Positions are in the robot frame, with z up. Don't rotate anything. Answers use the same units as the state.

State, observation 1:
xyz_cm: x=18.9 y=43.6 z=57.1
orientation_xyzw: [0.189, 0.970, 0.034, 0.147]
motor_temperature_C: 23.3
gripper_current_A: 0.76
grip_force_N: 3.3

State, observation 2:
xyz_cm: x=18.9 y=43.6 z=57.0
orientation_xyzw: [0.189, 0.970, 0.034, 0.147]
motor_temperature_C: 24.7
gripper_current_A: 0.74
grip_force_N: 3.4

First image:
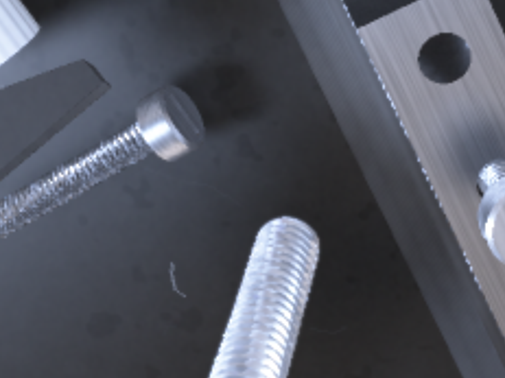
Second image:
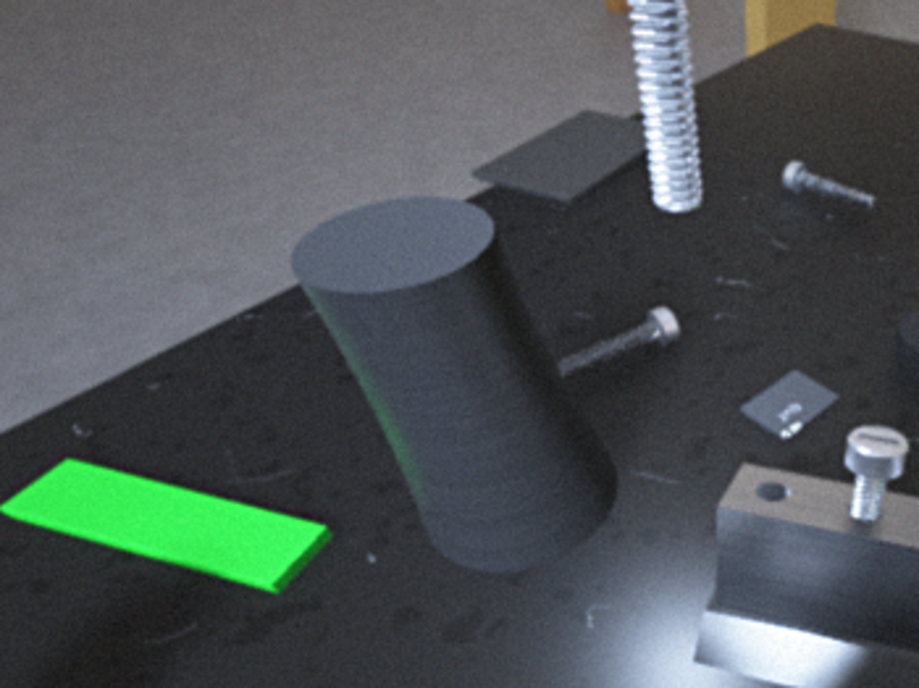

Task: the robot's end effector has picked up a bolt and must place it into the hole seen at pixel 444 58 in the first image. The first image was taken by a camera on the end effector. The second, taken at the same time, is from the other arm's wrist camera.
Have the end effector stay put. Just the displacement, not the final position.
x=0.0 y=0.0 z=0.0
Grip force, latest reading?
3.4 N
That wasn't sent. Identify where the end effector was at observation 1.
x=18.9 y=43.6 z=57.1
